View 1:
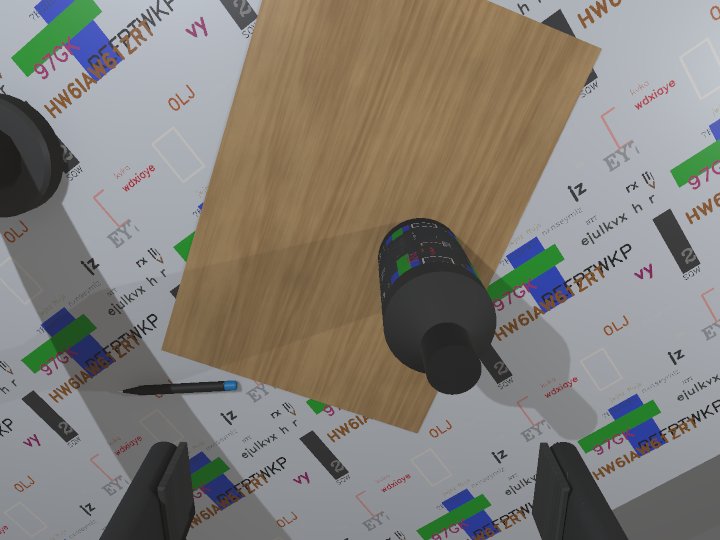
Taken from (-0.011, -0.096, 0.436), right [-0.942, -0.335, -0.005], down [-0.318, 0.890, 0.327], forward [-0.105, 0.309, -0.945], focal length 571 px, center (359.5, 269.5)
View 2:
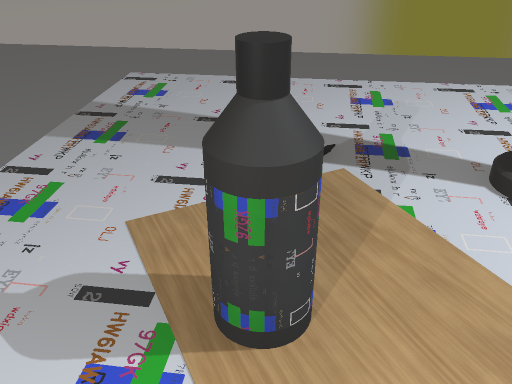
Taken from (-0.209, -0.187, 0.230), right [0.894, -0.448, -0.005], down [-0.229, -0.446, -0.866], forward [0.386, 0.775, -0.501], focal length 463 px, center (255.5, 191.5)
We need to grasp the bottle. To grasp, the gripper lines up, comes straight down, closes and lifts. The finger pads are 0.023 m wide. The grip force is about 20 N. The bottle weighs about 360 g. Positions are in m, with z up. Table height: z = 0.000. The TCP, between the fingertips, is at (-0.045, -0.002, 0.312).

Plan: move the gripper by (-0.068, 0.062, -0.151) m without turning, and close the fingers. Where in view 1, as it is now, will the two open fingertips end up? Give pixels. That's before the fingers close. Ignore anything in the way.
(358, 417) and (520, 417)

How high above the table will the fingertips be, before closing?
0.162 m

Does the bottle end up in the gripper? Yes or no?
No

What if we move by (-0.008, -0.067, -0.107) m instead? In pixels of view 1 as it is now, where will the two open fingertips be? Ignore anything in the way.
(326, 177) and (549, 177)

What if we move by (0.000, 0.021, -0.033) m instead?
(204, 460) and (479, 461)
